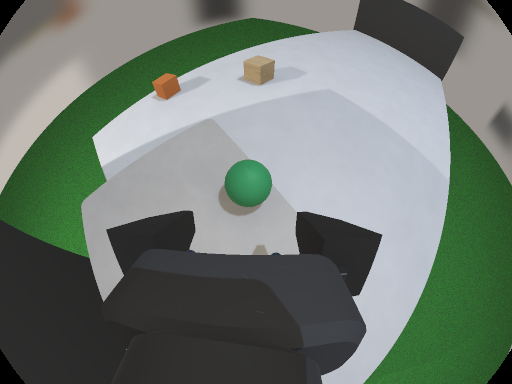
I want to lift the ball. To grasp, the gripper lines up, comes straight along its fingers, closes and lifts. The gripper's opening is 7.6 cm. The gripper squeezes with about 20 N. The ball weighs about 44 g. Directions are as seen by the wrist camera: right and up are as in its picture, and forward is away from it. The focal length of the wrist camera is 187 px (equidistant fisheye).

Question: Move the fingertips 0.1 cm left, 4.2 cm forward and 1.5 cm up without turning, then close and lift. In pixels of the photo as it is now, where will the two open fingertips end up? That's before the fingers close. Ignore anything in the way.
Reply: (207, 199) and (286, 199)

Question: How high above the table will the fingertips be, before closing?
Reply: 4.3 cm

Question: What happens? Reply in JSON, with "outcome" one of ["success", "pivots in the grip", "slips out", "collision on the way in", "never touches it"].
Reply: {"outcome": "never touches it"}

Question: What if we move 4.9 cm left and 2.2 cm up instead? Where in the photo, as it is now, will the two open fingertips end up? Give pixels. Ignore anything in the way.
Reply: (140, 191) and (228, 191)

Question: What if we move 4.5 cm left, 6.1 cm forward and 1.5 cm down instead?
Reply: (175, 224) and (241, 227)

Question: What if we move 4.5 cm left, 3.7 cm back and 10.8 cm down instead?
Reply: (146, 347) and (234, 365)

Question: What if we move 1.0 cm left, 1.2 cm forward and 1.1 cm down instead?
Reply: (188, 231) and (280, 233)

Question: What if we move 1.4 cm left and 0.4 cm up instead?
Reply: (177, 215) and (277, 216)

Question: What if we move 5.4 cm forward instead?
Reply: (211, 213) and (284, 213)

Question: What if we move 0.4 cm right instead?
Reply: (199, 221) and (301, 222)
